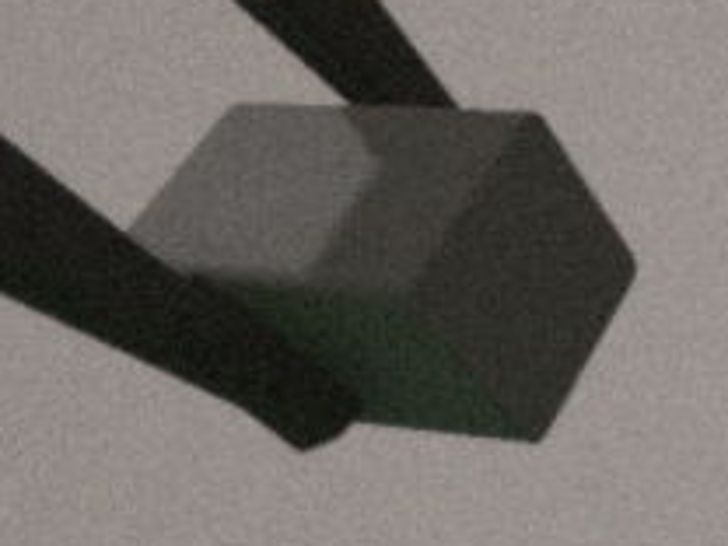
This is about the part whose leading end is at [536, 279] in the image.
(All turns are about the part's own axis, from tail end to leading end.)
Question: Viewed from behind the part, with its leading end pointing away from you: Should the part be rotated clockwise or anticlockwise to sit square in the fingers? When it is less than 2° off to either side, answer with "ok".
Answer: anticlockwise
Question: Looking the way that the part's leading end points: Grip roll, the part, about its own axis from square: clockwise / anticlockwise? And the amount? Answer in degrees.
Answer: clockwise, 5°
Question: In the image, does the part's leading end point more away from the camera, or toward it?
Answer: toward
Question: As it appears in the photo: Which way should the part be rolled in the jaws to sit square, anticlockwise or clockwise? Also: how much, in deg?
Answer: clockwise, 5°
